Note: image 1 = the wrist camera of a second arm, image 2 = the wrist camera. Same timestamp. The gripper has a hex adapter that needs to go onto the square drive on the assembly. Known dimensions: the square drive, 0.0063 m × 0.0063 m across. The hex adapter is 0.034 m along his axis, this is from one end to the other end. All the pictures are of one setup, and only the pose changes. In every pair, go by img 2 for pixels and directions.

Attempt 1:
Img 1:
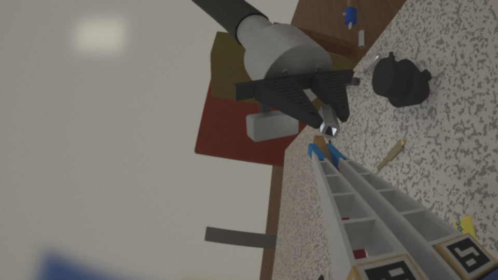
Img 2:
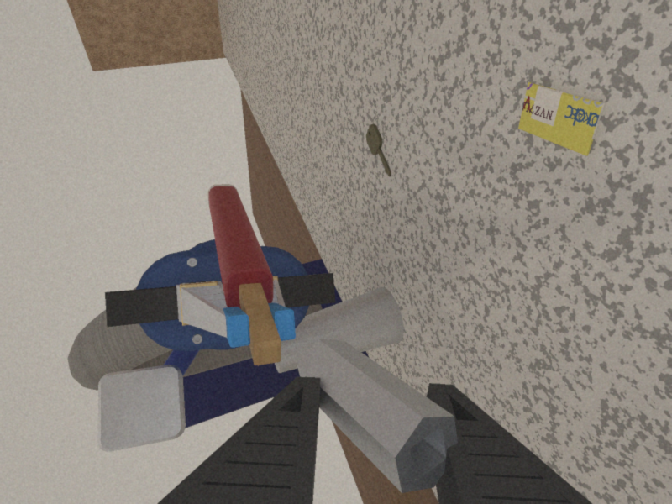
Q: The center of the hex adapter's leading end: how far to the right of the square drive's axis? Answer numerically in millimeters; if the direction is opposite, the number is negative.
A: 10.9
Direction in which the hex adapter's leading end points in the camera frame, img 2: [-0.51, -0.19, 0.84]

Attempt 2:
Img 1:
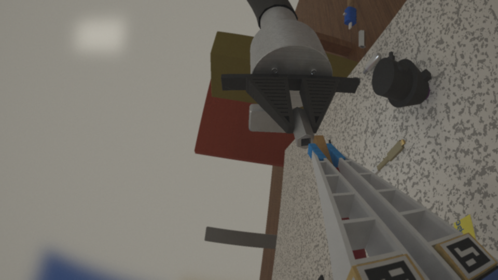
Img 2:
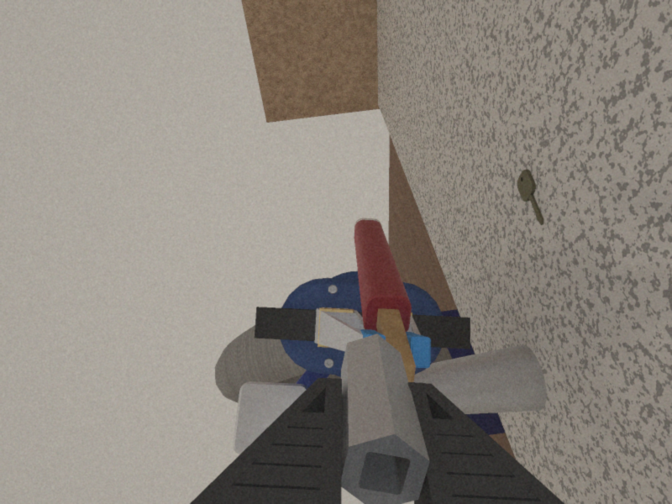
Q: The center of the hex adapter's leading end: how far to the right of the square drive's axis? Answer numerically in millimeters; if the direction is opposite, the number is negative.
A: -6.4
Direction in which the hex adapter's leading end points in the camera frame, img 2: [0.02, -0.25, 0.97]

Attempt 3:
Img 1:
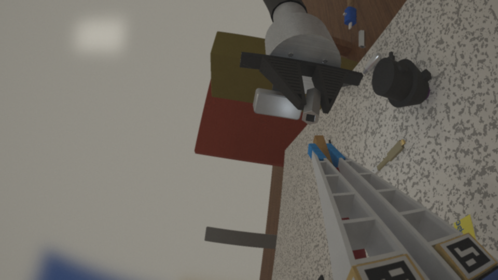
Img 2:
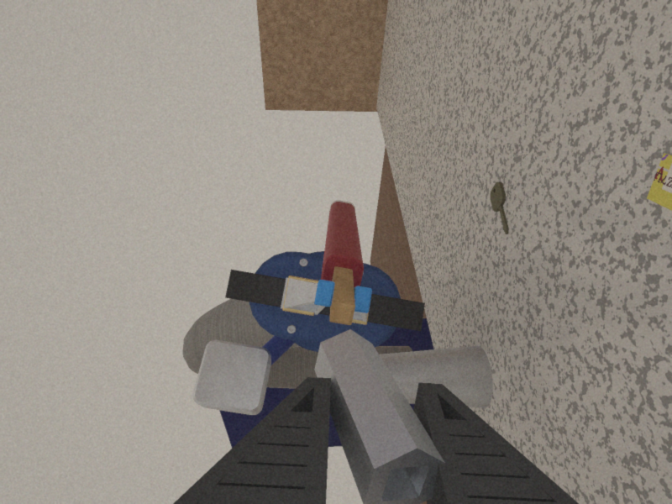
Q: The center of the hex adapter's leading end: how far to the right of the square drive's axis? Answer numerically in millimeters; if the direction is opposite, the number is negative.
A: 0.2
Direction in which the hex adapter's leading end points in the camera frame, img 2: [-0.26, -0.37, 0.89]

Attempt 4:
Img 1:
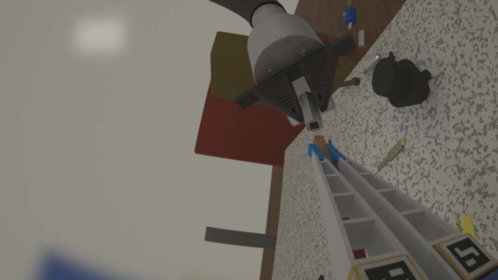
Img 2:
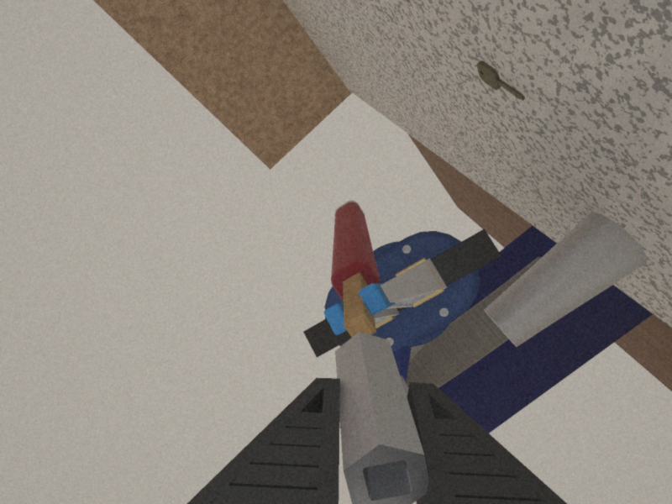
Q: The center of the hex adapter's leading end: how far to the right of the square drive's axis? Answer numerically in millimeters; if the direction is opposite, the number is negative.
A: 0.5
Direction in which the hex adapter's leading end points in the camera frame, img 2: [-0.03, -0.31, 0.95]

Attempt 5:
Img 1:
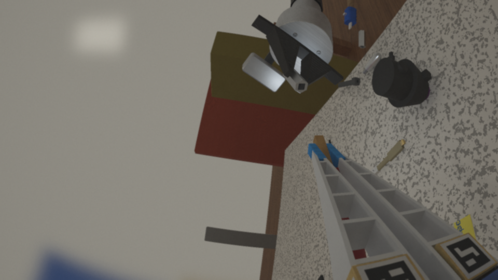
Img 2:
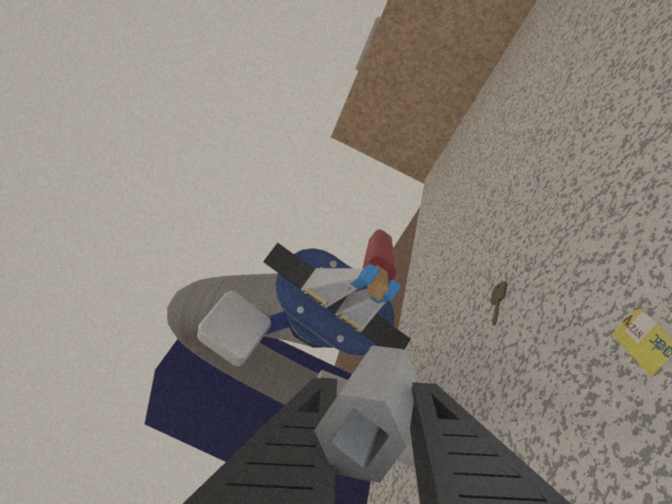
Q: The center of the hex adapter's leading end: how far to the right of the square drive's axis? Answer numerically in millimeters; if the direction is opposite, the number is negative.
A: 2.9
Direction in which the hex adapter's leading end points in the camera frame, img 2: [0.24, -0.01, 0.97]
